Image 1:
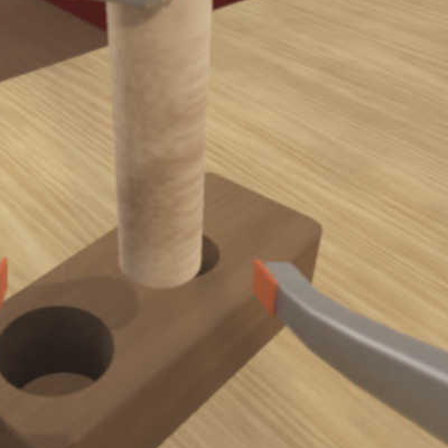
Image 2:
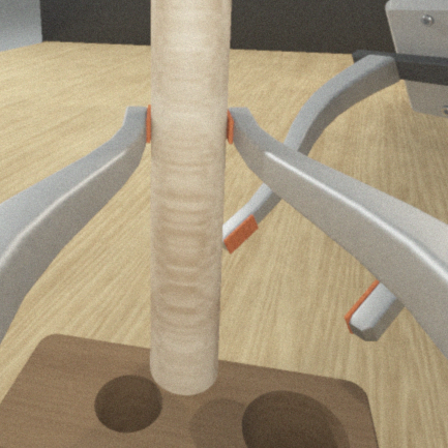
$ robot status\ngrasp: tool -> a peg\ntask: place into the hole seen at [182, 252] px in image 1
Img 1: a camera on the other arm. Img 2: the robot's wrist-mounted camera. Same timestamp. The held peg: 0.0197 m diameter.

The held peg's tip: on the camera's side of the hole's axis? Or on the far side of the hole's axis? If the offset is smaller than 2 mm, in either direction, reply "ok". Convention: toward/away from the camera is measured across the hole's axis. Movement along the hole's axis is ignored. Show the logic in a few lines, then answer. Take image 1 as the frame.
Image 1: tip at (159, 260), hole at (182, 252)
Image 2: tip at (183, 366), hole at (128, 401)
Let g be the gap along the axis, d the offset away from image 1's camera, and s the offset to the right in image 1
s ≈ -5.5 mm
In image 1 it looks -2.1 mm out along the axis: 0.76 g + 0.64 d + 0.01 s = -2.1
In image 2 it looks 16.4 mm across the axis (right is positive): -0.94 d - 0.35 s = 16.4
Solving: g = 10.3 mm, d = -15.4 mm
Answer: Camera's side
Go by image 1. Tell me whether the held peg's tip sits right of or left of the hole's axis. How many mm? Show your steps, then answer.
Tip at (159, 260), hole at (182, 252)
Gap along the axis ≈ 10.3 mm
Pushed straight in, it lands at (158, 291)
Its miss has a component of 21.4 px left
Scale that way ≈ 3.87 px/mm
Offset = 21.4 / 3.87 = 5.5 mm
Answer: Left, 5.5 mm
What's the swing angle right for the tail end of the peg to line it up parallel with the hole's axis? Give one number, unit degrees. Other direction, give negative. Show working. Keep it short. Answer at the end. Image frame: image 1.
Tip at (159, 260)
50 mm back along its center line: (159, 73)
If it were straight, that would be at (165, 72)
The difference has a component of 6.2 px left
At about 4.99 px/mm, that's 6.2 / 4.99 = 1.2 mm
Its tail end leans asin(1.2 / 50) = 1° that way, so its tip points right
Answer: 1
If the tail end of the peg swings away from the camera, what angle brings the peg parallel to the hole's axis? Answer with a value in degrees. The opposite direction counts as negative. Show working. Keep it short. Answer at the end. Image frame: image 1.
If it were straight, the peg would be seen about 49° from end-on
It's seen about 49° from end-on
Its tail end leans 49 - 49 = 0°
Answer: 0
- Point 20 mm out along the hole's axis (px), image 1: (185, 192)
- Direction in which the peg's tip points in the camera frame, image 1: [0.07, 0.79, 0.61]
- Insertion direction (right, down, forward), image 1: [0.04, 0.80, 0.60]
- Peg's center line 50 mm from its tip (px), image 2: (187, 208)
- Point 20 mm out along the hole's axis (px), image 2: (126, 342)
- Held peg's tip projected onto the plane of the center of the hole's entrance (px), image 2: (184, 396)
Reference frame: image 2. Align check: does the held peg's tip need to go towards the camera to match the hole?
Yes
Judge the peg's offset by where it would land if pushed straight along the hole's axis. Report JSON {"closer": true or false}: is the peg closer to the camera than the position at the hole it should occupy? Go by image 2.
{"closer": false}
